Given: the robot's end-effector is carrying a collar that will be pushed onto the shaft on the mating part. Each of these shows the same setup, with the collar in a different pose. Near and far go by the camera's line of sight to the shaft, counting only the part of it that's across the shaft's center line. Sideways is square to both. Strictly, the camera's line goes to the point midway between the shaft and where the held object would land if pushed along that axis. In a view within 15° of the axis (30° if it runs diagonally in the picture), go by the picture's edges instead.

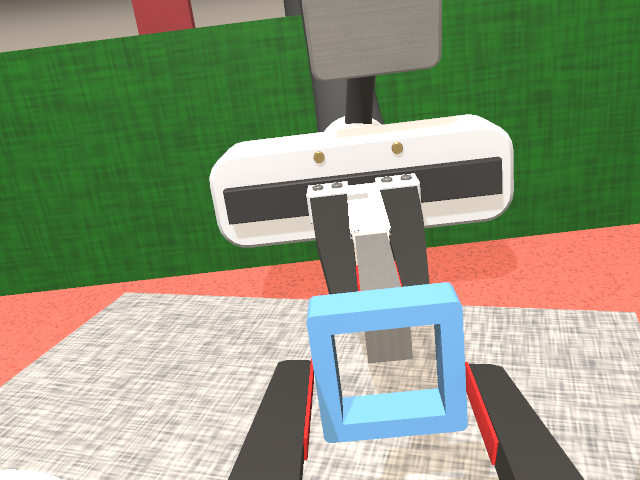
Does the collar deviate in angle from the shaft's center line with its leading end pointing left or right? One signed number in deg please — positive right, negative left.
+0.1
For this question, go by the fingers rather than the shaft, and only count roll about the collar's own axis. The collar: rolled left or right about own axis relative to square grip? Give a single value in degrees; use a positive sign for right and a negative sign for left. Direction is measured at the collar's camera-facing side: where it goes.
-7.5
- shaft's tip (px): (388, 341)

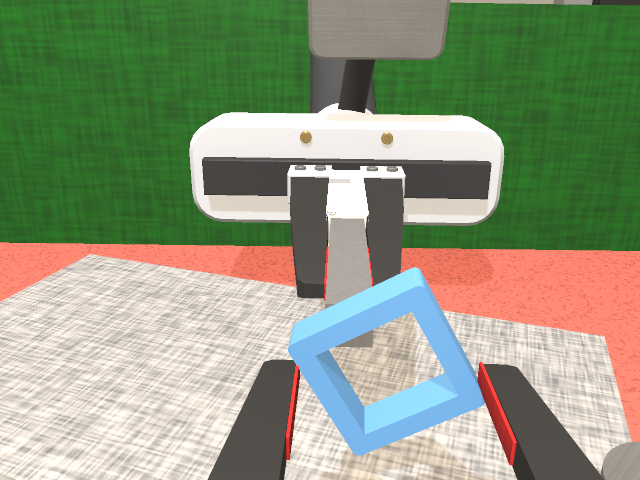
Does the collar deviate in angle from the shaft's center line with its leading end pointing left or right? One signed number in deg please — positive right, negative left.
+1.6
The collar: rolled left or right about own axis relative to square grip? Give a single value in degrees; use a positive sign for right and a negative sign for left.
-29.4
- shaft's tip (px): (349, 326)

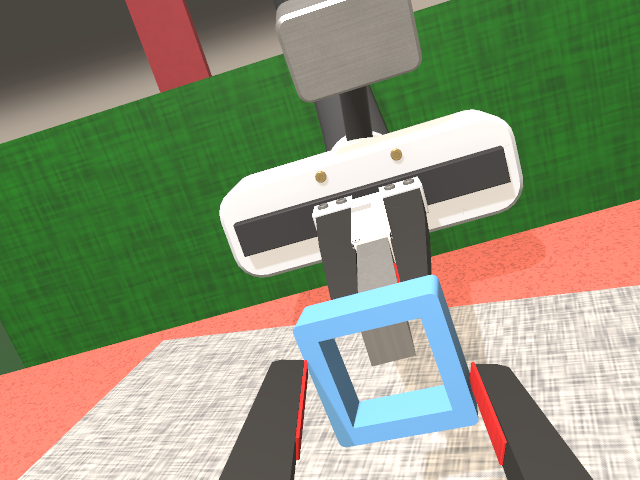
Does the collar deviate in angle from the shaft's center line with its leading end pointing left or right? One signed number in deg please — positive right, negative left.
+9.1
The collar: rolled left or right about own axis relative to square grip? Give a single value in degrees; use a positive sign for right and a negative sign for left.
-21.1
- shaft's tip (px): (387, 341)

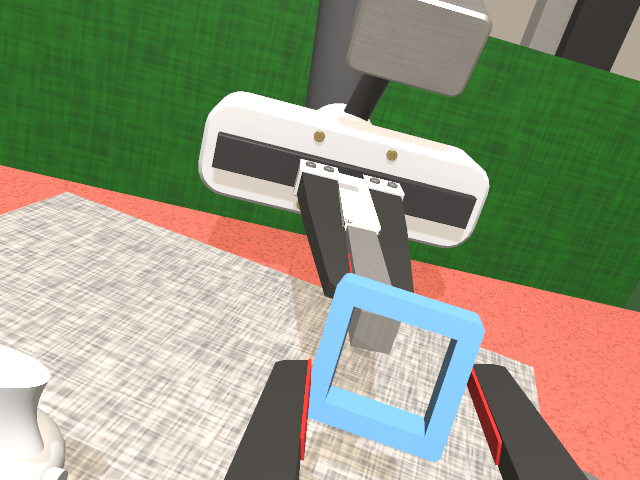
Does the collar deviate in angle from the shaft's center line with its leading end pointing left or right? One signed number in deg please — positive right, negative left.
+7.4
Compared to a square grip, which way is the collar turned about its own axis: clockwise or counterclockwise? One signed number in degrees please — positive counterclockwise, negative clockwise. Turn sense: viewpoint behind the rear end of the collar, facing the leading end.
-15.4
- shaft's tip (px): (375, 333)

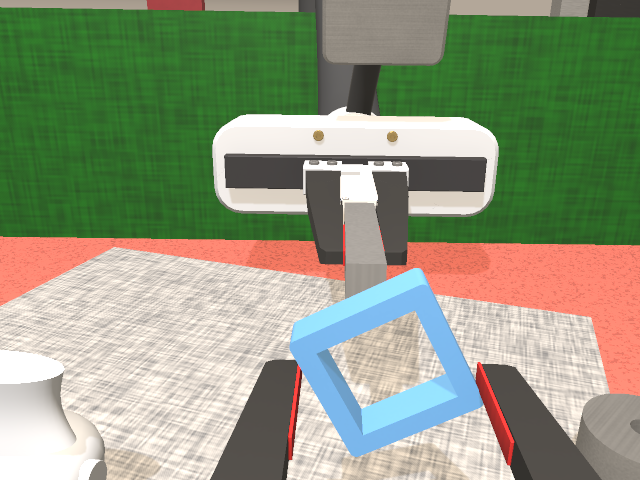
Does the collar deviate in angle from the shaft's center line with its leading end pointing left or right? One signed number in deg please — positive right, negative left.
-0.2
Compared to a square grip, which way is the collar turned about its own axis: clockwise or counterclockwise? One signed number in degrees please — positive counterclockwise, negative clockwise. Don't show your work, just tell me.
+27.3
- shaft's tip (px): (365, 282)

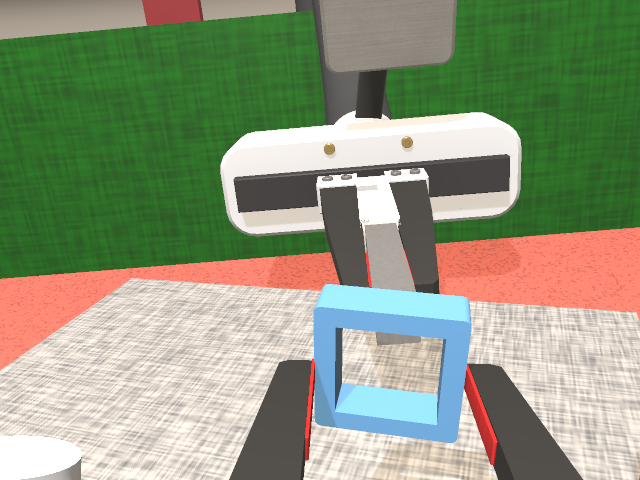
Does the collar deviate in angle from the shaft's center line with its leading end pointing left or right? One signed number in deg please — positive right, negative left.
+10.1
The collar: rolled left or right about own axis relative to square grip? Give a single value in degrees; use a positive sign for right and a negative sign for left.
-0.4
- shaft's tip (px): (397, 324)

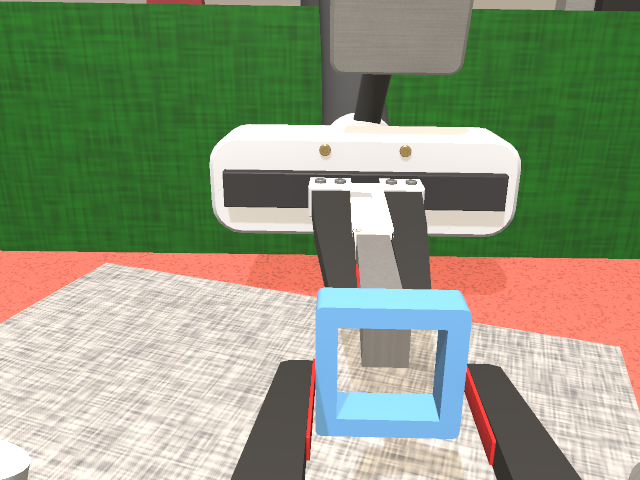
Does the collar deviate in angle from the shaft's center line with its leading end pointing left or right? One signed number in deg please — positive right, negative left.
0.0
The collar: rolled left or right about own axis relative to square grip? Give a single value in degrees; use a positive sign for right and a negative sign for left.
0.0
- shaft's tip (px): (386, 347)

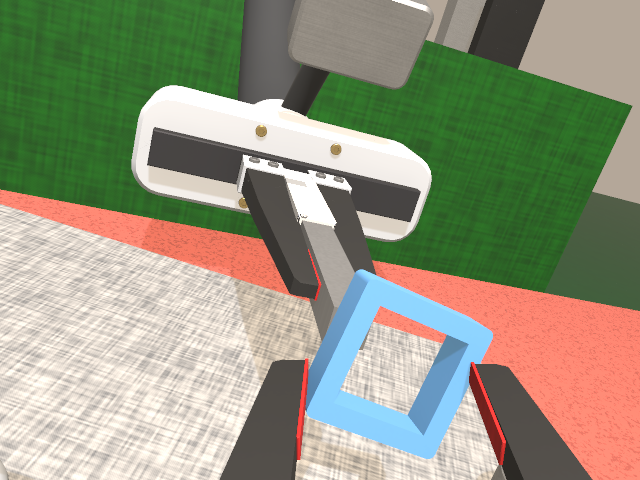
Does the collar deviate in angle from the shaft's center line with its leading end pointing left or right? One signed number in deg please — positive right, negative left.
-7.4
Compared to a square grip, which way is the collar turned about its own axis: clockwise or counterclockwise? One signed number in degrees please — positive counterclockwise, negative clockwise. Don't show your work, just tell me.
-25.1
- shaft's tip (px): (348, 329)
